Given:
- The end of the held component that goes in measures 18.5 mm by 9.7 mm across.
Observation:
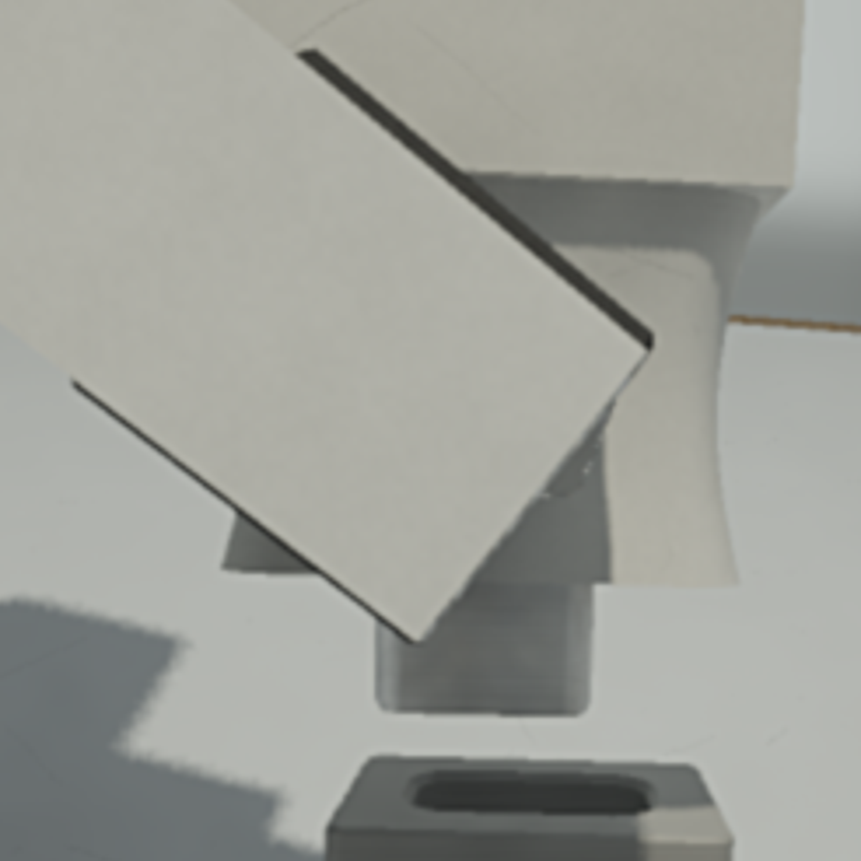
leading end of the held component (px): (483, 704)
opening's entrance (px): (532, 791)
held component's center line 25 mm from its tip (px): (490, 413)
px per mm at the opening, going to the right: 11.3
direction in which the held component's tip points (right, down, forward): [-0.04, 0.99, 0.14]
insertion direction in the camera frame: [-0.04, 0.99, 0.14]
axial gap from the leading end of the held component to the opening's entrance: 8 mm
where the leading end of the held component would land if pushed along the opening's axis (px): (481, 790)

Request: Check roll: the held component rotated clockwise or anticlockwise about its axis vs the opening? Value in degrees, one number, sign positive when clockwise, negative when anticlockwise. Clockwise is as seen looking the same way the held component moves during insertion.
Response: -2

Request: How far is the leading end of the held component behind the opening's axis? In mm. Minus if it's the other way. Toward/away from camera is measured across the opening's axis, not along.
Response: 0

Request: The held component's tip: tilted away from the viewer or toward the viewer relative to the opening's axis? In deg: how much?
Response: 0 deg

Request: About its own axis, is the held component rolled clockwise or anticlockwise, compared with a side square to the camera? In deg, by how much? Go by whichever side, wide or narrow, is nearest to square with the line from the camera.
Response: 1 deg clockwise
